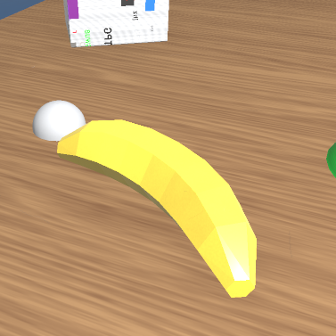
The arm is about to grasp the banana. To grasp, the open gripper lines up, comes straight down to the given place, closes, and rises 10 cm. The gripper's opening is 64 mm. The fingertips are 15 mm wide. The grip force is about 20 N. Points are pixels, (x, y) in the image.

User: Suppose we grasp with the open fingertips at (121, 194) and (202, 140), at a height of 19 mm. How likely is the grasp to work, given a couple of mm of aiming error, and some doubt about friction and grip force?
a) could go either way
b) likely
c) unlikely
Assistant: a
